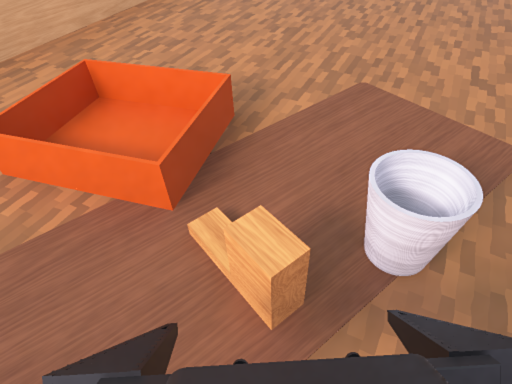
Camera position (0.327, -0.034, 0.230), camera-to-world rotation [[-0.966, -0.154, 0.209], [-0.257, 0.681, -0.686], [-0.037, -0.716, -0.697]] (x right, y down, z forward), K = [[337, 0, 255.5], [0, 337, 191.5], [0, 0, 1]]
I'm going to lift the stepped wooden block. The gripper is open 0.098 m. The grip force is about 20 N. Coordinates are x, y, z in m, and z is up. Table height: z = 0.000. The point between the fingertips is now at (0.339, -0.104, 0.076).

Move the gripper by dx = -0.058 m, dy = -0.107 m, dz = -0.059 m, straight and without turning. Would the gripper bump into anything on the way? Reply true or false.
true

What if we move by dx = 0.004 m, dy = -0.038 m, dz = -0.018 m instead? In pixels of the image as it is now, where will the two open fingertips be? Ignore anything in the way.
(205, 278) and (372, 268)

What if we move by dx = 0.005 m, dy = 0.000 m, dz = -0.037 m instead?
(182, 355) and (361, 344)

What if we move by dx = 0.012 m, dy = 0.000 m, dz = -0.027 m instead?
(166, 344) and (351, 333)

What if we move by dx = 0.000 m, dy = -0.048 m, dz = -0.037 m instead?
(220, 280) and (373, 271)

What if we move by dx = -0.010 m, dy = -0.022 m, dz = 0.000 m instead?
(213, 290) and (406, 279)

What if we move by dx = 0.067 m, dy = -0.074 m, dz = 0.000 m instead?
(131, 196) and (279, 188)
